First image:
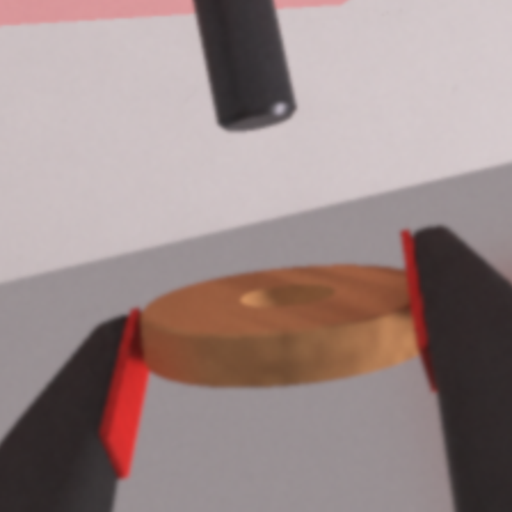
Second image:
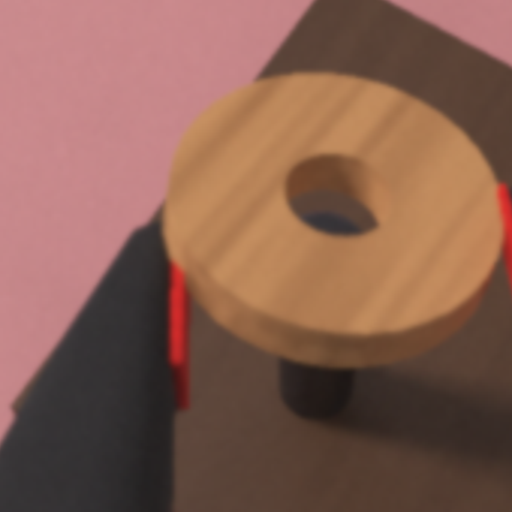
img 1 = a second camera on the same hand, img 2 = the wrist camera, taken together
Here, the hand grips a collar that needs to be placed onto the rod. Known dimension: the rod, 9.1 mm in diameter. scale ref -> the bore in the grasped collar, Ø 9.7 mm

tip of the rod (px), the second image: (323, 247)
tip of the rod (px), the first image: (258, 123)
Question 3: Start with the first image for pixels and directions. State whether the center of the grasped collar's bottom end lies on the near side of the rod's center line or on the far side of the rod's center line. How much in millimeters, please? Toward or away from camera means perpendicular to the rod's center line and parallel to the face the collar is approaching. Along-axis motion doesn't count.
7 mm to the near side
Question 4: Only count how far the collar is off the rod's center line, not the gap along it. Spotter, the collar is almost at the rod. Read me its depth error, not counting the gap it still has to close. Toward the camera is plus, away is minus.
+7 mm
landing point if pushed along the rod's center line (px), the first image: (250, 111)
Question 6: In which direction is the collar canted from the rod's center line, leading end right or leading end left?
right
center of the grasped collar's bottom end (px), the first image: (288, 295)
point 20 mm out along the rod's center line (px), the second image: (328, 156)
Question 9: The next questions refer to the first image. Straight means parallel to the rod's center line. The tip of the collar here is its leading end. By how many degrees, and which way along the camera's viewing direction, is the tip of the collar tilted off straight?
16° toward the camera
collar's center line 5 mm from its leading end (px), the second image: (338, 194)
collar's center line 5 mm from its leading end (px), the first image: (292, 344)
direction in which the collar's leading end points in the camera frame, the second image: [-0.16, 0.73, 0.66]
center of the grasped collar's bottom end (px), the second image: (329, 230)
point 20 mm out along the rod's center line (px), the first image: (296, 304)
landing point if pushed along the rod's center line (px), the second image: (324, 313)
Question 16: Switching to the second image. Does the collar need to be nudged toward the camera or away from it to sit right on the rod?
Away from it
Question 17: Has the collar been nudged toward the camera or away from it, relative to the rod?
Toward it
